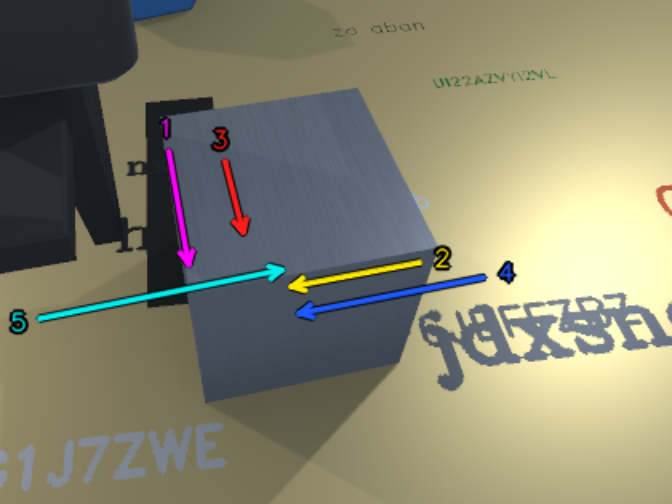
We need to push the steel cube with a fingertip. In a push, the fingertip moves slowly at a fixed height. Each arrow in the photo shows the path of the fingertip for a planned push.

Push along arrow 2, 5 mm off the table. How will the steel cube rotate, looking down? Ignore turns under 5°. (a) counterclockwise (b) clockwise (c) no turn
c
